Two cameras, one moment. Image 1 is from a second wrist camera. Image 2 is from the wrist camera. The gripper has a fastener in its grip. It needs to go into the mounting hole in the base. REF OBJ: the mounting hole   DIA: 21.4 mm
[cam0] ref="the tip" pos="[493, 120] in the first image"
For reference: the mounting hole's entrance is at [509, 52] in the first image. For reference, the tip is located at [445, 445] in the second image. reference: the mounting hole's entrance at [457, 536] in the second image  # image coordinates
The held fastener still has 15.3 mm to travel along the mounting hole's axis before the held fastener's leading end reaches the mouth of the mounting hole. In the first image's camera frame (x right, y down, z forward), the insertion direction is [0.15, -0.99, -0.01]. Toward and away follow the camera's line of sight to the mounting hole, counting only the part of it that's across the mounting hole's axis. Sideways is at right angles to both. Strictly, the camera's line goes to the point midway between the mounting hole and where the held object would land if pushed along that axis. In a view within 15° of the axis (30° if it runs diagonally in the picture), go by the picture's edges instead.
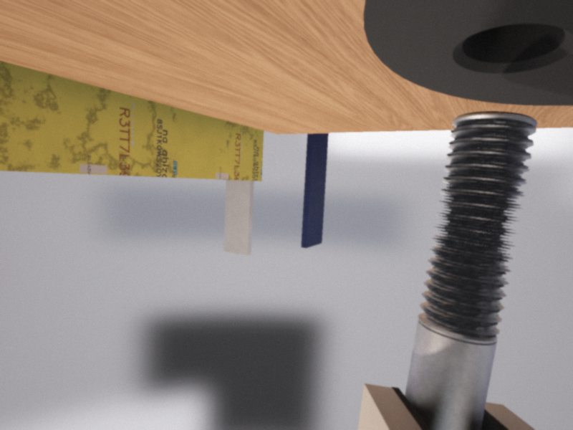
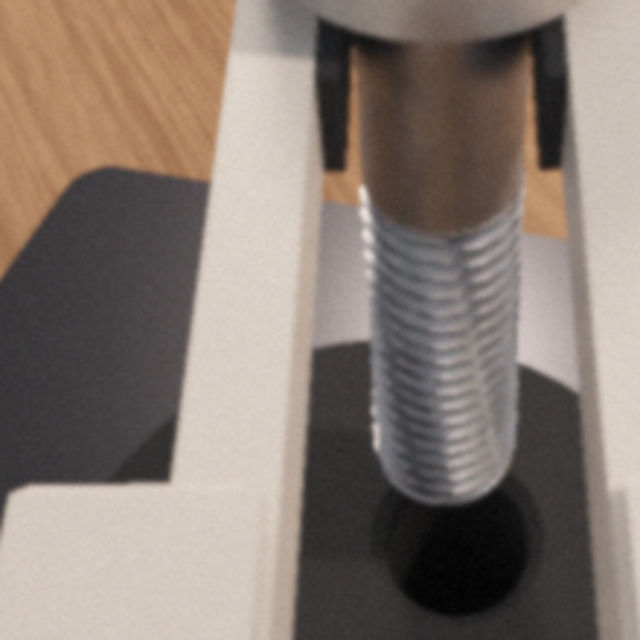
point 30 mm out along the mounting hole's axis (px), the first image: [490, 173]
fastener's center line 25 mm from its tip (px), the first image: [476, 215]
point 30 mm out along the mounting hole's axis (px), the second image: [457, 422]
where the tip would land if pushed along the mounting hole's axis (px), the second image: [445, 501]
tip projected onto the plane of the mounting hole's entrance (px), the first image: [502, 62]
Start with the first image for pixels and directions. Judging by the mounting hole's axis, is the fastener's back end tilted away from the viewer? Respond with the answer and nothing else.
yes
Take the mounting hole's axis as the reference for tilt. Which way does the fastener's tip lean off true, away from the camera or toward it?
Toward
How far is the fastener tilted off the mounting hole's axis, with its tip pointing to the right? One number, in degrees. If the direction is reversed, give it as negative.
1
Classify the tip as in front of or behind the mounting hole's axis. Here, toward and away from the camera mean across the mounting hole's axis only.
behind
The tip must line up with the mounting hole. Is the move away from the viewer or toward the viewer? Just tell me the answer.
toward
